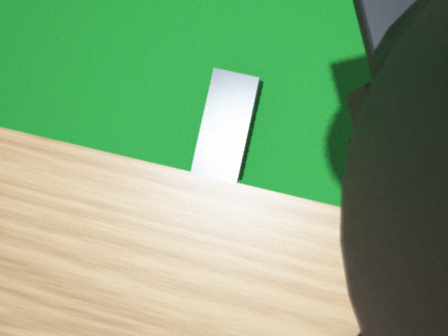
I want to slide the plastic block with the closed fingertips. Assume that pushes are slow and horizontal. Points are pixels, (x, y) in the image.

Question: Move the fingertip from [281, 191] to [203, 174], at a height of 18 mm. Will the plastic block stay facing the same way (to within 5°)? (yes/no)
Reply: no
